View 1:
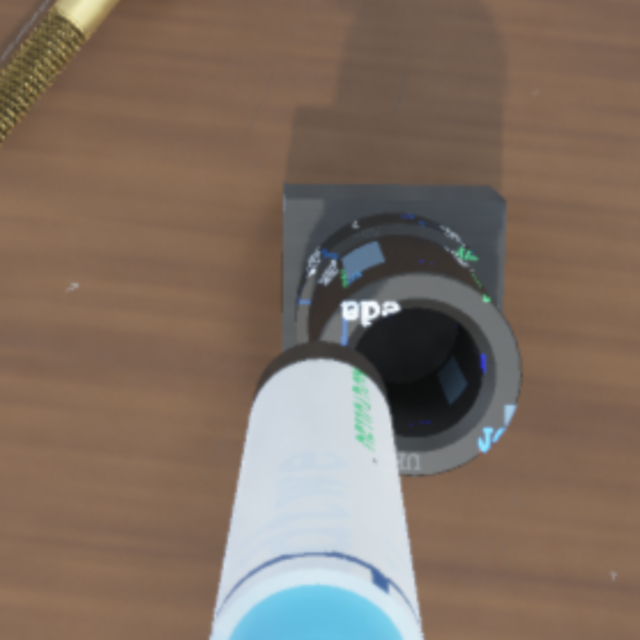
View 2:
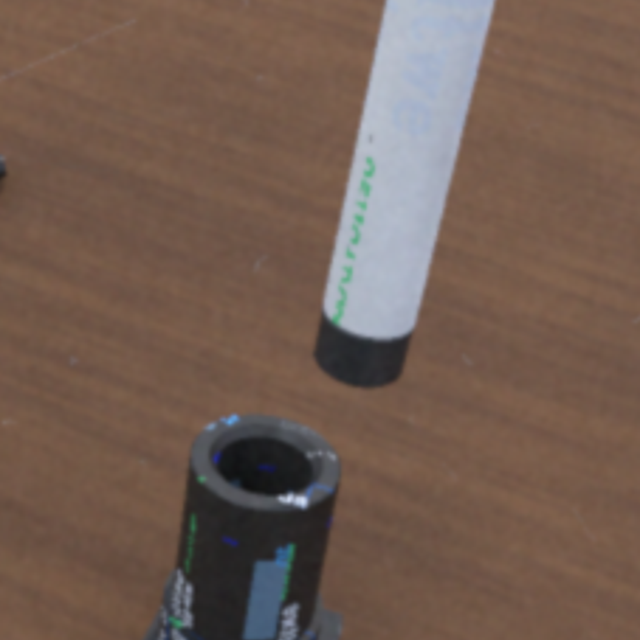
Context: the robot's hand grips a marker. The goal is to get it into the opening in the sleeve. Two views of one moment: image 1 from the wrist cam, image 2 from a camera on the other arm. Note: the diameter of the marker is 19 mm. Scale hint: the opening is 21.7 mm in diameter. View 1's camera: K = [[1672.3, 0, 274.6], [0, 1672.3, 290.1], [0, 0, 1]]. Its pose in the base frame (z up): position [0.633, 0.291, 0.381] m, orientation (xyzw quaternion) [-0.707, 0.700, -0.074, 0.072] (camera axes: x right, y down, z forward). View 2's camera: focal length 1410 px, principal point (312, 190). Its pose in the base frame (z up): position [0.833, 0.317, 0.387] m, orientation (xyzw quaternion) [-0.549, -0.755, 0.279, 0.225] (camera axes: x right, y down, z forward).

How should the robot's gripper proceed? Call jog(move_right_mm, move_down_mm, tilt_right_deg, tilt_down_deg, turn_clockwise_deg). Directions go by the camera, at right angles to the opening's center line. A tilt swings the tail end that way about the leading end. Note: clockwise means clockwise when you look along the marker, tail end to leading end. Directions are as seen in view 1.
jog(16.5, 3.5, 2, 0, 0)
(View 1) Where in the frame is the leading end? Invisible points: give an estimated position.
(320, 404)
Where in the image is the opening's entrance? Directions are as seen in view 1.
(417, 375)
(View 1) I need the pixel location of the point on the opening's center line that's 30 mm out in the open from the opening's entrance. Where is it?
(434, 423)
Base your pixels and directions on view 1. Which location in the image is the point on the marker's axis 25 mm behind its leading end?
(319, 453)
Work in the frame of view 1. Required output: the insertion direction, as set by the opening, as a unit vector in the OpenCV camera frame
[0.00, -0.18, 0.98]
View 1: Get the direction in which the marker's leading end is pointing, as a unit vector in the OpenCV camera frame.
[0.03, -0.18, 0.98]
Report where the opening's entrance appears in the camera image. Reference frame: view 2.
(266, 459)
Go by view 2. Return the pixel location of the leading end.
(357, 364)
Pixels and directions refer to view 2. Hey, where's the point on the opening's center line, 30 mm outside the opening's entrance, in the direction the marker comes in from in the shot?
(284, 346)
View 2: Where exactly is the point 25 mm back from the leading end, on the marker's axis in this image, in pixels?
(380, 261)
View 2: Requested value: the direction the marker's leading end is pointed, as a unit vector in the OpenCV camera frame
[-0.17, 0.88, 0.45]
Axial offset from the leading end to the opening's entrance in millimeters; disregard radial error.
33 mm
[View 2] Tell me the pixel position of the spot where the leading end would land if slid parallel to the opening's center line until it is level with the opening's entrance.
(333, 488)
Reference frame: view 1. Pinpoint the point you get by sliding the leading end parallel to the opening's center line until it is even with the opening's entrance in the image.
(314, 354)
